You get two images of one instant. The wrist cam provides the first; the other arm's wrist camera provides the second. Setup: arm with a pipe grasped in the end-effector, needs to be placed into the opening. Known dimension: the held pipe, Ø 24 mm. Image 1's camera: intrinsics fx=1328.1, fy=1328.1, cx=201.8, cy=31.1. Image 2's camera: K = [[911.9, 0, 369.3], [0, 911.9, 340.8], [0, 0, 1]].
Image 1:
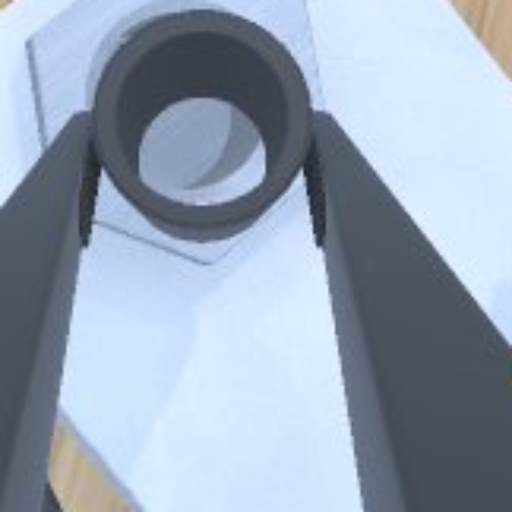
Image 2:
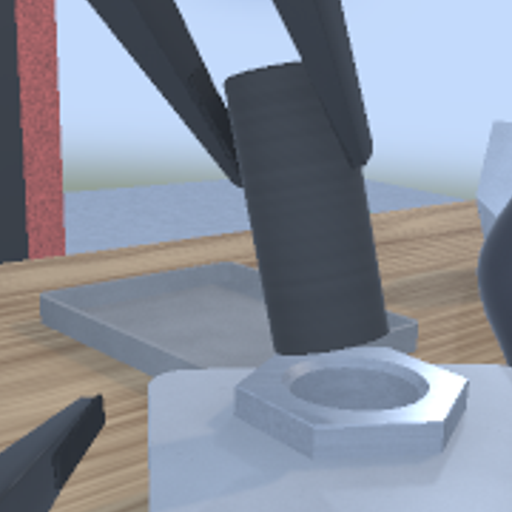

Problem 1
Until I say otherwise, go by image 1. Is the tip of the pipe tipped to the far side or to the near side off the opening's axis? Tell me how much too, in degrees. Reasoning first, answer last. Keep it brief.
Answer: Tip at (202, 160)
50 mm back along its center line: (202, 121)
If it were straight, that would be at (320, 131)
The difference has a component of 103.4 px to the near side
At about 8.51 px/mm, that's 103.4 / 8.51 = 12.2 mm
Its rear end leans asin(12.2 / 50) = 14° that way, so its tip points to the far side
Answer: far side, 14 degrees

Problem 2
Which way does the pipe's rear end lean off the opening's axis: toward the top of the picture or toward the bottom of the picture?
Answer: up

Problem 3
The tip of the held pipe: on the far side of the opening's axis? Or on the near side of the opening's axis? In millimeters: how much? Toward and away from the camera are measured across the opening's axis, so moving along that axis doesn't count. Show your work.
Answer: Image 1: tip at (202, 160), opening at (186, 98)
Image 2: tip at (331, 340), opening at (355, 381)
Let g be the gap along the axis, d the offset away from image 1's camera, and s the offset downward in image 1
s ≈ 9.8 mm
In image 1 it looks -1.6 mm out along the axis: 0.28 g + 0.96 d - 0.08 s = -1.6
In image 2 it looks 8.1 mm out along the axis: 0.93 g - 0.04 d - 0.36 s = 8.1
Solving: g = 12.3 mm, d = -4.4 mm
Answer: near side, 4.4 mm

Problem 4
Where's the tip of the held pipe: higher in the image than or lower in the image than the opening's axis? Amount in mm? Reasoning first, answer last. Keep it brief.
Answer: Tip at (202, 160), opening at (186, 98)
Gap along the axis ≈ 12.3 mm
Pushed straight in, it lands at (181, 165)
Its miss has a component of 62.2 px toward the bottom of the picture
Scale that way ≈ 6.37 px/mm
Offset = 62.2 / 6.37 = 9.8 mm
Answer: lower, 9.8 mm
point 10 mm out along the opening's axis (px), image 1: (203, 91)
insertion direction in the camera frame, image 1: [-0.26, 0.16, 0.95]
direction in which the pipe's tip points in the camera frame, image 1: [0.00, 0.18, 0.98]
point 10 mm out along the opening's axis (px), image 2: (358, 338)
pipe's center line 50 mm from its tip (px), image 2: (287, 92)
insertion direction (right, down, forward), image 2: [-0.07, 0.95, 0.32]
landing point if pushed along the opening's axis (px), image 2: (328, 395)
